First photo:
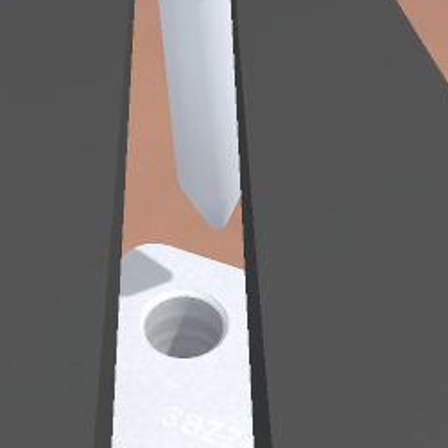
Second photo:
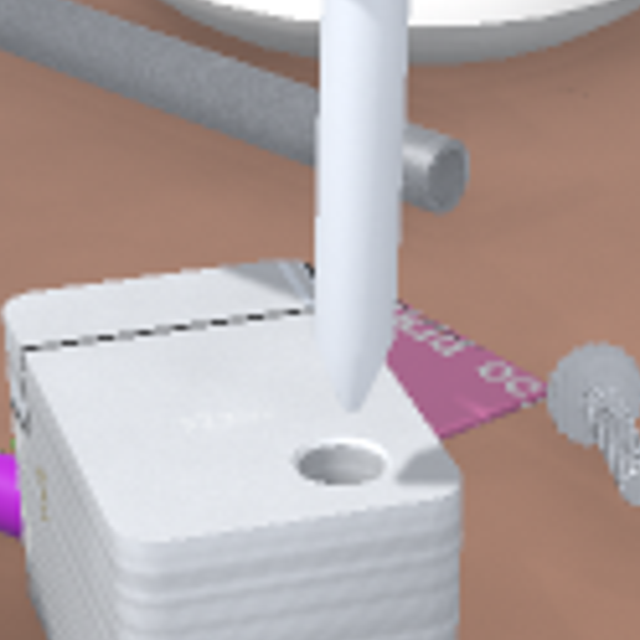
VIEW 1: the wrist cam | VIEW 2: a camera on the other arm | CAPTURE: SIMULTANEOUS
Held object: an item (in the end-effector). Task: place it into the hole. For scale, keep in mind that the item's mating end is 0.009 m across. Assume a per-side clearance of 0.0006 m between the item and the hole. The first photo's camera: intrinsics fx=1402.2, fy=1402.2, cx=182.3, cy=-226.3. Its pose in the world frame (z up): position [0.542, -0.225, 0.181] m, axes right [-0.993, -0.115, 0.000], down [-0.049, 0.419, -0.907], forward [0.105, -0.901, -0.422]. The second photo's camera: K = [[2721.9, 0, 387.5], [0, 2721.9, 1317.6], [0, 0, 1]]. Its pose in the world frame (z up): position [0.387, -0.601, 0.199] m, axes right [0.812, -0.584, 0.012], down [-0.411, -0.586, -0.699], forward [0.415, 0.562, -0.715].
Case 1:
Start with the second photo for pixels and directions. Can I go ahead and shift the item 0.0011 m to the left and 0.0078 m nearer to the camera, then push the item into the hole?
Not yet. That move goes the wrong way. Swing the item's back end 5° nearer to the camera, pivoting on its leading end. Move the item 0.0011 m to the left and 0.0078 m further from the camera. Then push it straight in.
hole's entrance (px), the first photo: (183, 322)
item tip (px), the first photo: (217, 222)
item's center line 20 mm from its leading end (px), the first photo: (206, 102)
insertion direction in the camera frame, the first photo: [0.00, 0.91, 0.42]
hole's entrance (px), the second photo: (341, 460)
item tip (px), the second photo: (351, 407)
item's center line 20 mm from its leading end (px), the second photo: (357, 227)
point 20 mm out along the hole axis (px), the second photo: (341, 296)
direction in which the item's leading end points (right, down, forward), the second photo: [-0.04, 0.76, 0.65]
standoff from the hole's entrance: 0.0107 m
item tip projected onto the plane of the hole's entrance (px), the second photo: (351, 494)
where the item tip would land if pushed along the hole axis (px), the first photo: (216, 284)

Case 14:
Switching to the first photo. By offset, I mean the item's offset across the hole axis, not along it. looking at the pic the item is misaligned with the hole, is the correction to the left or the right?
to the left

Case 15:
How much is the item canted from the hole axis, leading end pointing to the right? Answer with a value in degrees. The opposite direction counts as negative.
5

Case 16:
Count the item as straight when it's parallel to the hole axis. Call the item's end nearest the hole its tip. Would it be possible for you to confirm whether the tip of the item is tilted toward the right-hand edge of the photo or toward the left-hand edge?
It is tilted toward the right-hand edge.

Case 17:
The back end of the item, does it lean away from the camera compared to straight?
No

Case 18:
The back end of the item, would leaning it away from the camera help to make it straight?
Yes
